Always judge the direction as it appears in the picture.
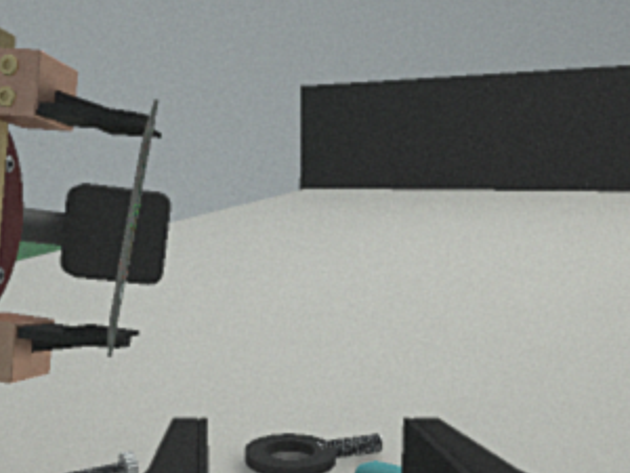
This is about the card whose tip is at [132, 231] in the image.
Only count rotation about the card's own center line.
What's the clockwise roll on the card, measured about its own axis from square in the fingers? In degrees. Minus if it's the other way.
4
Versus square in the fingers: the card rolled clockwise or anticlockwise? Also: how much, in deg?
Clockwise, 4°
